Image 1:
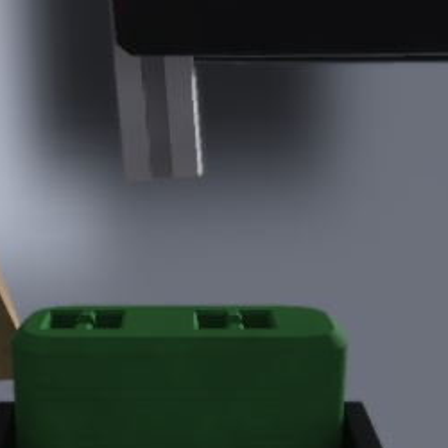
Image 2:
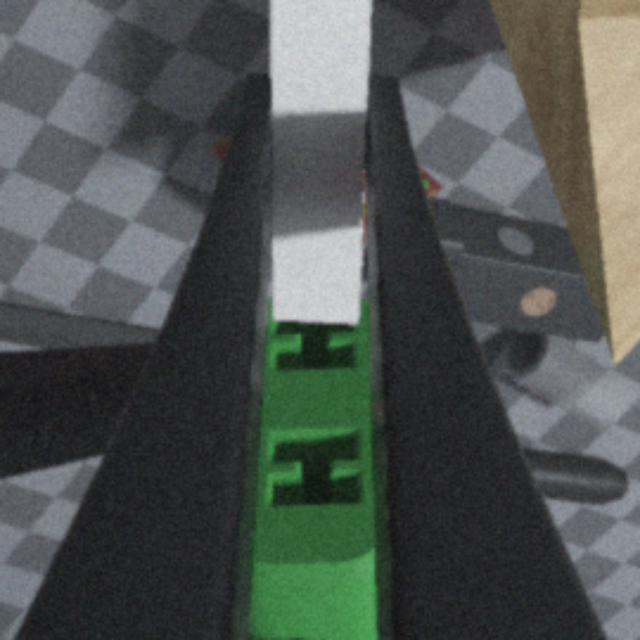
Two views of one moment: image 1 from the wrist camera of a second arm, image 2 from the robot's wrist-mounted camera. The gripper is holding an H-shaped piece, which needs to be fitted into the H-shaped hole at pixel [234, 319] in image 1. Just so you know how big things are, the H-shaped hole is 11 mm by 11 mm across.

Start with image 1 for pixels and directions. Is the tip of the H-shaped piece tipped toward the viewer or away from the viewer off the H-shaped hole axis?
Toward

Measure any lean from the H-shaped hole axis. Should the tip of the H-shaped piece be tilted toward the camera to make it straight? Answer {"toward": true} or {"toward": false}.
{"toward": false}

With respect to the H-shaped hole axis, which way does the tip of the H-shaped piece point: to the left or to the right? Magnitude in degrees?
Right, 5°

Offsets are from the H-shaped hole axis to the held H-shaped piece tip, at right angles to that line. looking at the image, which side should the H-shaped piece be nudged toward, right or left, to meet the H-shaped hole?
right

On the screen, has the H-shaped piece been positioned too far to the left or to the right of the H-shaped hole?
It has been positioned too far to the left.

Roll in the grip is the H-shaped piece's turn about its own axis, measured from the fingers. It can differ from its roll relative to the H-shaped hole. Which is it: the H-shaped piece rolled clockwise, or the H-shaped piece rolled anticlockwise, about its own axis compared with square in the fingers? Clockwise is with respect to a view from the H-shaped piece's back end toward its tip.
Clockwise

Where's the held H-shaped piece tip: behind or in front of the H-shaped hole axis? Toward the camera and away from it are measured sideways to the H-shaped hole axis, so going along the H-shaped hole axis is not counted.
Behind

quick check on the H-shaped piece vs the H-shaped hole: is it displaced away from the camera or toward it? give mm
away from the camera, 1.3 mm

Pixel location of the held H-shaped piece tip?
x=164, y=177

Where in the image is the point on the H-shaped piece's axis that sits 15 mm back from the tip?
x=155, y=69

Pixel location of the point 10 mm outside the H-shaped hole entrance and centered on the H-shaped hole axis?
x=235, y=252

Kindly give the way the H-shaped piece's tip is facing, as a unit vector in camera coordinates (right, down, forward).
[0.08, 0.96, 0.28]

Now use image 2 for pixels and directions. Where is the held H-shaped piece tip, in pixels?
x=318, y=293

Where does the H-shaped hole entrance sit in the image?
x=314, y=466

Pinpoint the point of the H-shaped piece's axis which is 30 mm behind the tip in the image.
x=321, y=91

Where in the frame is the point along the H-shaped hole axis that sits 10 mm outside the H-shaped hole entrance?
x=310, y=415

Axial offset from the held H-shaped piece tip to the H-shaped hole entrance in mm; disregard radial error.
20.8 mm

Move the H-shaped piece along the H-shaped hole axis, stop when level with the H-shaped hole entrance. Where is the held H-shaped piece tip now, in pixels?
x=325, y=403

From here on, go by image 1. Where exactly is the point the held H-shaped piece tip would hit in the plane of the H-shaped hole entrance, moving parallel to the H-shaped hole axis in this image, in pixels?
x=165, y=316

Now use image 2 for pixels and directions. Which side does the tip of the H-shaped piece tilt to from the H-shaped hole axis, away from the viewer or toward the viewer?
Toward

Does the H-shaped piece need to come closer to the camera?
Yes.
